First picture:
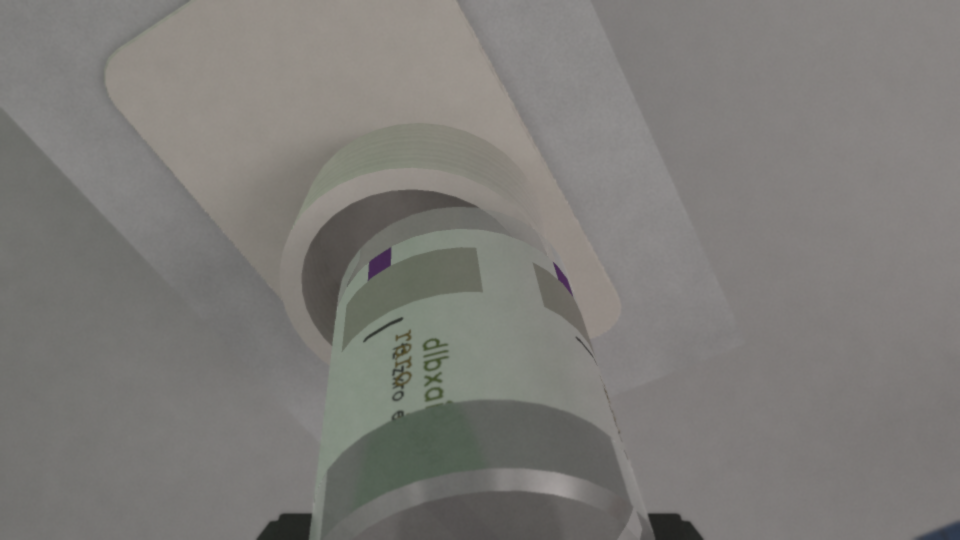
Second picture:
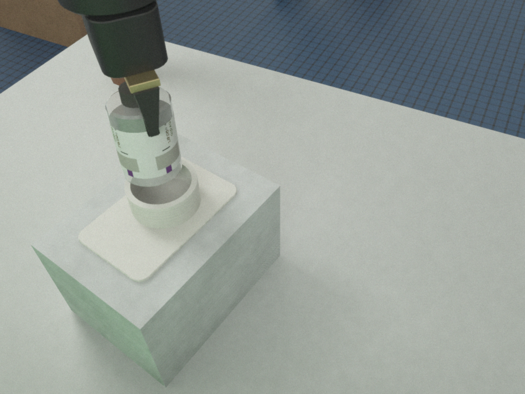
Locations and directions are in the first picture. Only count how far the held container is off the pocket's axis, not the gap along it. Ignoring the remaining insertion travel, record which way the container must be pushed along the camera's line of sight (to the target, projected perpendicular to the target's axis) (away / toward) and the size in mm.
Away, 4.2 mm
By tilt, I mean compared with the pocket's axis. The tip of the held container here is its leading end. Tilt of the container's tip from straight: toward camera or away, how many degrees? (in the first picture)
Toward, 2°
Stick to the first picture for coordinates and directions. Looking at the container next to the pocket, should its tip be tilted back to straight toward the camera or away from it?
Its tip should be tilted back away from the camera.
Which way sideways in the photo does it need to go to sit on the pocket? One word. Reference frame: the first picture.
left
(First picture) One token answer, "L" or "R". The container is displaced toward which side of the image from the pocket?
R
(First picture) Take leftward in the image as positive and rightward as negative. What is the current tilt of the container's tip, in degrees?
5°
